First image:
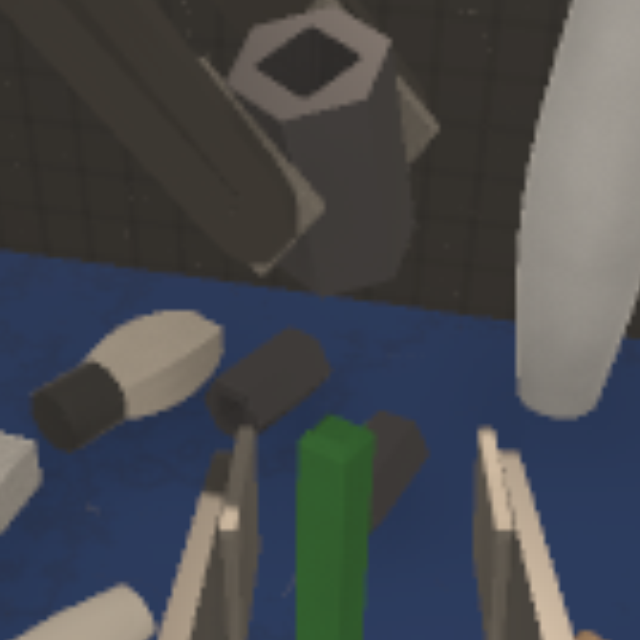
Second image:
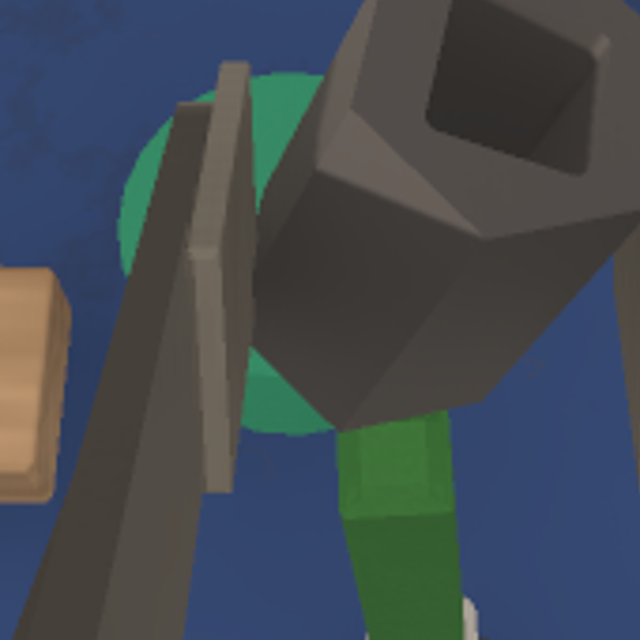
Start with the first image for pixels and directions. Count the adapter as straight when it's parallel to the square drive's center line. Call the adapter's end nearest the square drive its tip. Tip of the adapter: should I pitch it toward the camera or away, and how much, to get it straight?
Toward, 16°

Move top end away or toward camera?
away

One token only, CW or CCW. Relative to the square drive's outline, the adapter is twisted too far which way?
CW

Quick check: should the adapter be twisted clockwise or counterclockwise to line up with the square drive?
counterclockwise

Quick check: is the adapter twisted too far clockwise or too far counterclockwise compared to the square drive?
clockwise

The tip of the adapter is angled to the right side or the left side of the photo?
It is angled to the right side.
